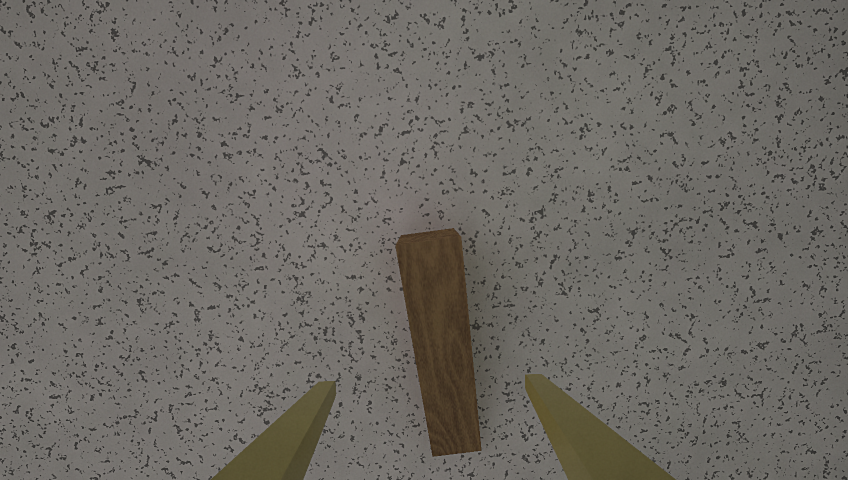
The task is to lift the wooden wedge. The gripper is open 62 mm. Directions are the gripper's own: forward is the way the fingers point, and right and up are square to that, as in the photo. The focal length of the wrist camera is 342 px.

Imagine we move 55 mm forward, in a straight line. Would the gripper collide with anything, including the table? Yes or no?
Yes

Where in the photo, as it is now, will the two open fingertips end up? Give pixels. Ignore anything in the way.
(364, 323) and (491, 319)
